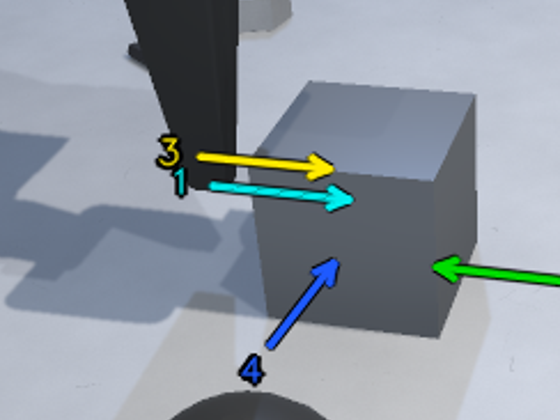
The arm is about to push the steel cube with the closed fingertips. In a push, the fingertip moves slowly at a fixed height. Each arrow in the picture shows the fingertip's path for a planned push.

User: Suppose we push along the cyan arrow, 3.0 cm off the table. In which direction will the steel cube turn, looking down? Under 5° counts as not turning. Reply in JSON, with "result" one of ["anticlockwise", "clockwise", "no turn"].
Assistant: {"result": "no turn"}
